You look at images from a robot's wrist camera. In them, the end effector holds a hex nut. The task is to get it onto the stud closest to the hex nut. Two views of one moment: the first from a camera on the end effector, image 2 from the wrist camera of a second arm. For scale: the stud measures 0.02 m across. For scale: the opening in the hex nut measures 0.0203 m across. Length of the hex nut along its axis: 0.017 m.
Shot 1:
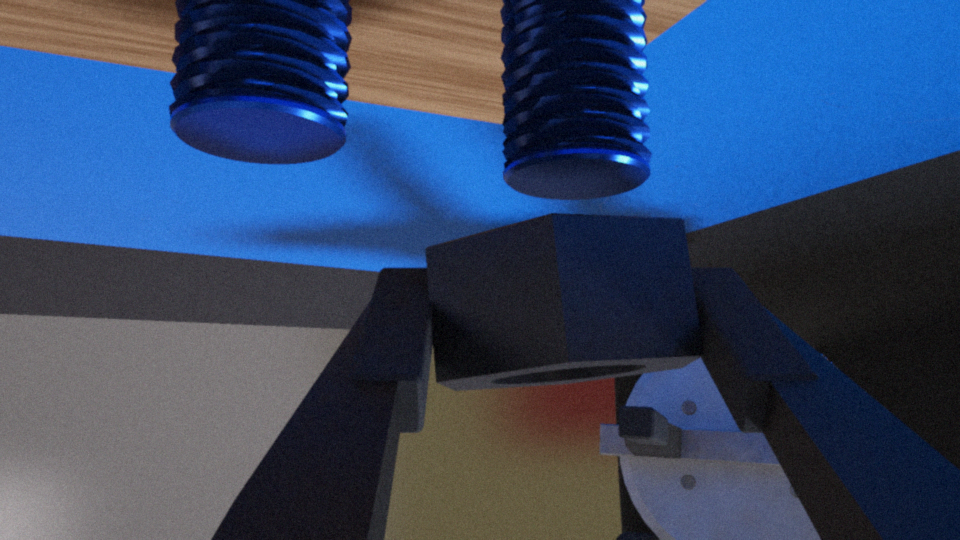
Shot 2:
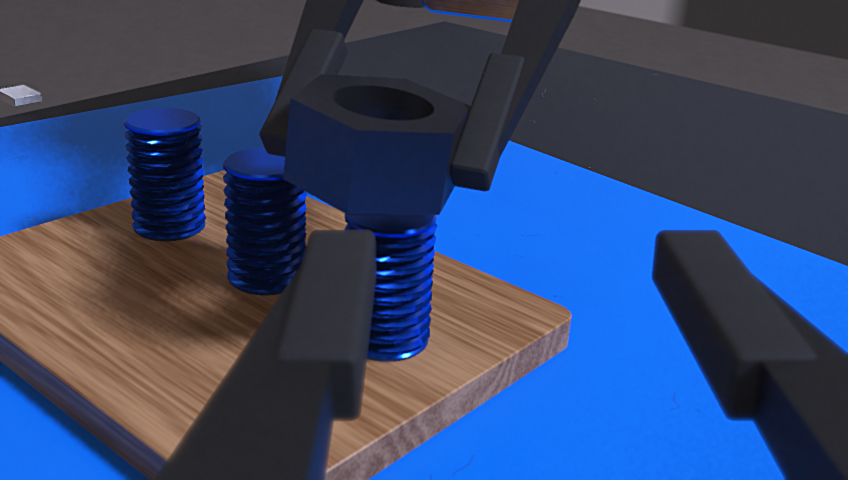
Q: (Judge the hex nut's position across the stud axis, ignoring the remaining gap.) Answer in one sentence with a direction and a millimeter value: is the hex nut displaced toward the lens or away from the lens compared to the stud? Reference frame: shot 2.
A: It is displaced 3.0 mm toward the lens.

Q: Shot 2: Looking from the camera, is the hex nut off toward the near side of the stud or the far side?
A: Near side

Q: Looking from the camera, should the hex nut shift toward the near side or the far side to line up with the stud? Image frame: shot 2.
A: Far side

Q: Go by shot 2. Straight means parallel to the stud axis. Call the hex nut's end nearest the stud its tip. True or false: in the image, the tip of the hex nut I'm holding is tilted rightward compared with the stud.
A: False

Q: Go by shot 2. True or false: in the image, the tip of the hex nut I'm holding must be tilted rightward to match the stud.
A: True

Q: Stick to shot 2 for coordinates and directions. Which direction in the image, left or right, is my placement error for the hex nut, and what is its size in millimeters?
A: Left, 4.1 mm
